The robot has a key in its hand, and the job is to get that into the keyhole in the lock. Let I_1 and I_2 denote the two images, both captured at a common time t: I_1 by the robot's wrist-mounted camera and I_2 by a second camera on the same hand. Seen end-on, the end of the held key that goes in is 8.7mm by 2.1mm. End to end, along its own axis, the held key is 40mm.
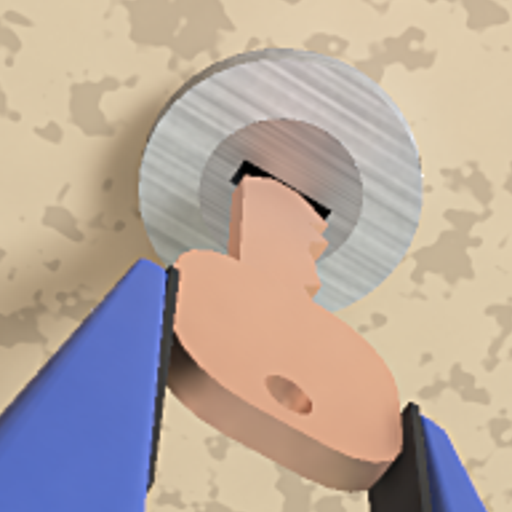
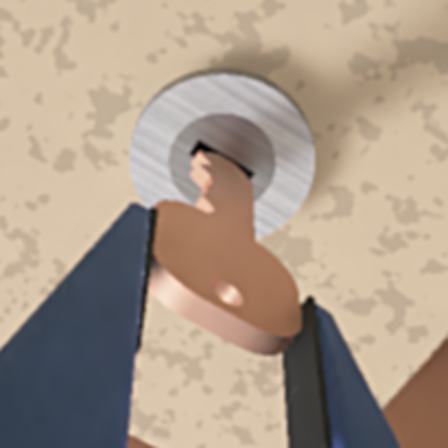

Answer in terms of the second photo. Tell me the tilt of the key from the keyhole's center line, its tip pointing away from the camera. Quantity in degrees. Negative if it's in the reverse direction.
0
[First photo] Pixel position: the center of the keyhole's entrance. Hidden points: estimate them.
(281, 196)
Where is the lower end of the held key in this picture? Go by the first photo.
(280, 195)
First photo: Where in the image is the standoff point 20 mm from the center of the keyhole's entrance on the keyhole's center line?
(279, 302)
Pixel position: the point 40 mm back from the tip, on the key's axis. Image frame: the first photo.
(276, 439)
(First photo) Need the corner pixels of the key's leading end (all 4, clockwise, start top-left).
(274, 179), (299, 193), (286, 211), (262, 197)
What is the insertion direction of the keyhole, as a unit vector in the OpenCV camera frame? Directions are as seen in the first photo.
[-0.01, -0.52, 0.85]
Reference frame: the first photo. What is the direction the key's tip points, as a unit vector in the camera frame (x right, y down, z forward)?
[-0.01, -0.52, 0.85]
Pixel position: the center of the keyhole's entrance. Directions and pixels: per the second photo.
(222, 163)
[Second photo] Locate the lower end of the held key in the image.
(222, 164)
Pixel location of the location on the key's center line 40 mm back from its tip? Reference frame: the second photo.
(219, 322)
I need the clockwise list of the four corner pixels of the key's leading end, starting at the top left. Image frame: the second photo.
(218, 154), (234, 163), (226, 175), (210, 165)
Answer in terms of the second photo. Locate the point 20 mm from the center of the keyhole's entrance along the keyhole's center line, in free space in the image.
(220, 232)
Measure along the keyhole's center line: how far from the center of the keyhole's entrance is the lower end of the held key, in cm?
0.0 cm
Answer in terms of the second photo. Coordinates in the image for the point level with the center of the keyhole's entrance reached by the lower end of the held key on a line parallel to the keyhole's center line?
(222, 164)
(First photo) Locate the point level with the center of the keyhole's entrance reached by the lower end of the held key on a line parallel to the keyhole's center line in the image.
(280, 194)
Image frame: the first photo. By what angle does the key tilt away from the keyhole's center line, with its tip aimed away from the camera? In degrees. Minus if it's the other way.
0
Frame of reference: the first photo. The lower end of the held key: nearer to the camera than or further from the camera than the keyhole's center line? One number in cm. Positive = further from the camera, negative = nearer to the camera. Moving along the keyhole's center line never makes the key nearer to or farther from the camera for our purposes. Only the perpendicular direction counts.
0.0
